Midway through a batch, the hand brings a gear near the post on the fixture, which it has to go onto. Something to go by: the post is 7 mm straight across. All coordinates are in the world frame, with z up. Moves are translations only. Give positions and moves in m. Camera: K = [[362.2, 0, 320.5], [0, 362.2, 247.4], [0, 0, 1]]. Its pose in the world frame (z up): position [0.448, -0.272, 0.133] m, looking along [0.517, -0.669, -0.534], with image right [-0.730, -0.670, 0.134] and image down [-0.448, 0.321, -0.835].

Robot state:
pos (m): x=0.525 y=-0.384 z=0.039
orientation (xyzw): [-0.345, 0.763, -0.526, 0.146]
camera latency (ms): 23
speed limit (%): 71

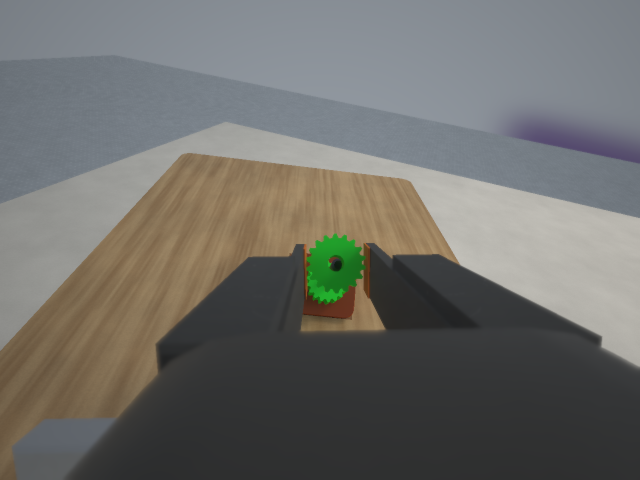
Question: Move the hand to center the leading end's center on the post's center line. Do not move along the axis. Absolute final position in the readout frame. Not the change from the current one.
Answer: x=0.524 y=-0.386 z=0.039
